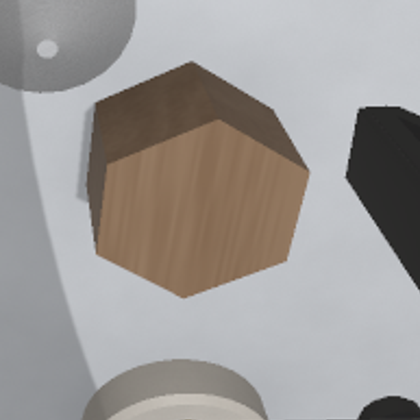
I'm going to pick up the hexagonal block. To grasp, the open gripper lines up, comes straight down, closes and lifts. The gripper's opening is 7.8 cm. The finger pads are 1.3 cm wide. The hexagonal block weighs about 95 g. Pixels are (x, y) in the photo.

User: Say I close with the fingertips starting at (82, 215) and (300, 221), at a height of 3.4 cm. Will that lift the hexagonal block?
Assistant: Yes.
